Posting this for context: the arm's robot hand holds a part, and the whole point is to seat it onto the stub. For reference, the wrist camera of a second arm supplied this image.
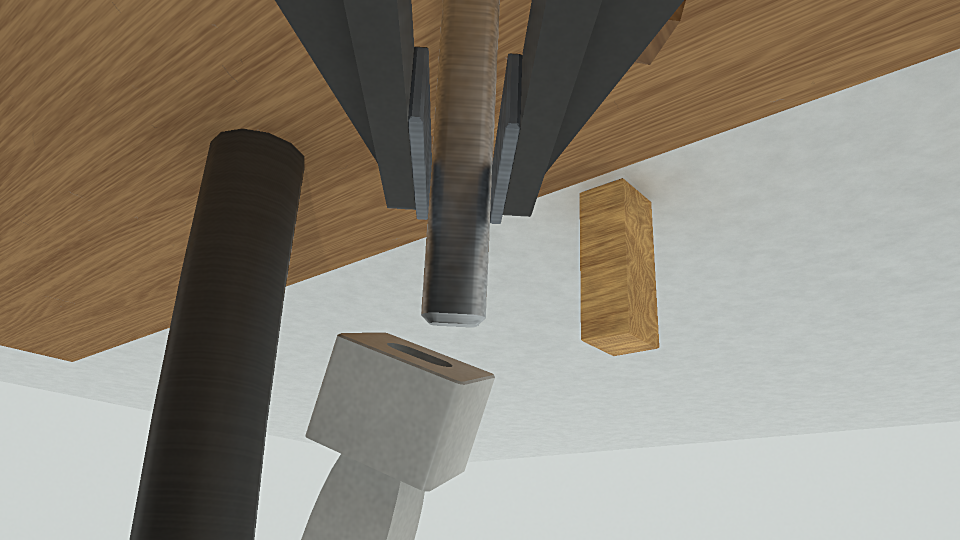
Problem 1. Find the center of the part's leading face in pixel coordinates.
(419, 354)
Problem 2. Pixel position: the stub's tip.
(453, 325)
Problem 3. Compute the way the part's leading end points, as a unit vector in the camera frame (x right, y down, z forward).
[0.31, -0.95, -0.03]
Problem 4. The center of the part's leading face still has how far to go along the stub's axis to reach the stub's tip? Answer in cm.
0.4 cm
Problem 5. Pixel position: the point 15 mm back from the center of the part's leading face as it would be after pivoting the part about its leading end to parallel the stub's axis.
(411, 469)
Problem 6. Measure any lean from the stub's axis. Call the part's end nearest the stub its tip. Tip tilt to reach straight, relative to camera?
17.7° away from the camera.
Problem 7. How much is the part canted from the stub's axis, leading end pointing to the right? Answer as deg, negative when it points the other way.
14.3
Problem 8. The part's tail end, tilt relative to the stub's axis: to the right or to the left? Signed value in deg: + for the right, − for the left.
-14.3
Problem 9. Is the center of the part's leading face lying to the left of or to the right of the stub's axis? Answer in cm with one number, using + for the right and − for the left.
-0.4
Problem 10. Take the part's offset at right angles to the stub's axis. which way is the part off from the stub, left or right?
left
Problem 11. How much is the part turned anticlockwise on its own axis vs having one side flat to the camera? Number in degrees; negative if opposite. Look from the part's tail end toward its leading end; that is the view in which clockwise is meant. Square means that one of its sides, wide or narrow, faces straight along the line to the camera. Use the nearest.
21.7
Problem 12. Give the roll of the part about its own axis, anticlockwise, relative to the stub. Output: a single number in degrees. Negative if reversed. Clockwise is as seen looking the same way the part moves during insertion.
19.4
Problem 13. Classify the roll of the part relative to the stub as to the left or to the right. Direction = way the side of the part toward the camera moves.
Left
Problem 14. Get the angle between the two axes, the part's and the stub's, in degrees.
22.6
